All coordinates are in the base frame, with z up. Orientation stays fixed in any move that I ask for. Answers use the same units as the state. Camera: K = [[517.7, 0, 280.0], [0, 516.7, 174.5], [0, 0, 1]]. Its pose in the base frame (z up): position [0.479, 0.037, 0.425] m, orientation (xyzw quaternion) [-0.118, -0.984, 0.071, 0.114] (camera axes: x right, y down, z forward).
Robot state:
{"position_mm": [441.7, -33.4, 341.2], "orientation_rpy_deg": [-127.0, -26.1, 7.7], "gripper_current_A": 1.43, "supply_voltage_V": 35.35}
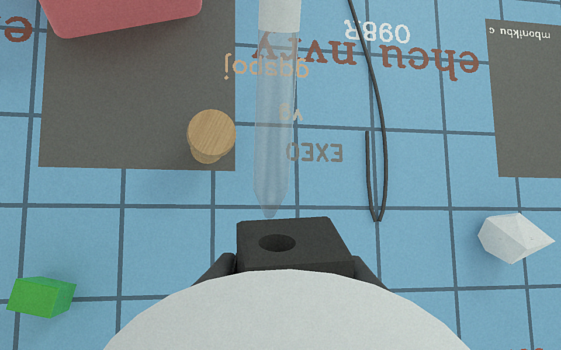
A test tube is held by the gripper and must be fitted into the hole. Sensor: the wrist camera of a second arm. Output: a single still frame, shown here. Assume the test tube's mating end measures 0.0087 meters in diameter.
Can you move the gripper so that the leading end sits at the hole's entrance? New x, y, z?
[441.2, -26.7, 340.5]
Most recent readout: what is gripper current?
1.43 A
